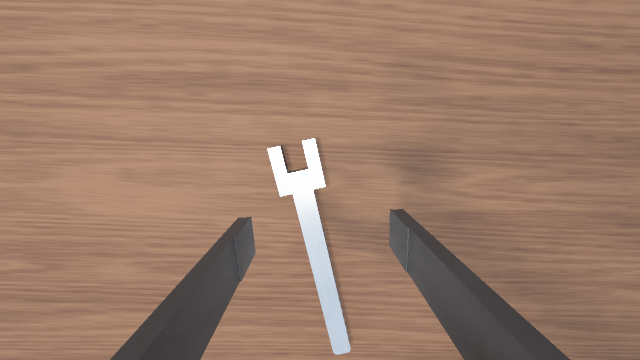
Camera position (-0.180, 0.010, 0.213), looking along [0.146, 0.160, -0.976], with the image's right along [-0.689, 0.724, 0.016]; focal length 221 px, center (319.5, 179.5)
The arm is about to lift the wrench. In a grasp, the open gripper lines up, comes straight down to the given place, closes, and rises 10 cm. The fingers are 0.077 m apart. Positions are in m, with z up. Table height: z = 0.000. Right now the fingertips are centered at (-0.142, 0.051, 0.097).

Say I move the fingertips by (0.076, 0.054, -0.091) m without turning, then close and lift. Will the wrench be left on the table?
No

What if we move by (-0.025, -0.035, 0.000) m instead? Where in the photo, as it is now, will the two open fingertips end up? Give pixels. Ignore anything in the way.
(233, 160) and (380, 153)

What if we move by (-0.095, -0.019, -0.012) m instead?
(345, 85) and (486, 78)

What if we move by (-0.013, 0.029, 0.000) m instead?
(306, 251) and (438, 244)

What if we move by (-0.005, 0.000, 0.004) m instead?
(258, 231) and (398, 224)

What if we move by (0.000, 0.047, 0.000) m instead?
(314, 284) and (442, 277)

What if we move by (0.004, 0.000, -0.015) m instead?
(256, 227) and (377, 221)

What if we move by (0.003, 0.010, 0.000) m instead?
(264, 249) and (397, 242)
